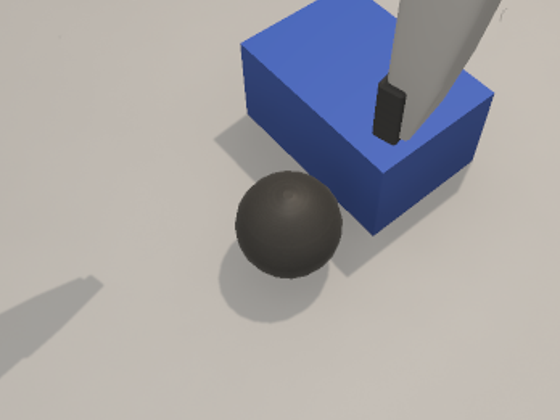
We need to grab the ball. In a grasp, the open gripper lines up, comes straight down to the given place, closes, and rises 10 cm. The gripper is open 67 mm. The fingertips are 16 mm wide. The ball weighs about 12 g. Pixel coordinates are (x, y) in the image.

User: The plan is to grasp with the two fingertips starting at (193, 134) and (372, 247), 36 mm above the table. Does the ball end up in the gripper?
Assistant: No.
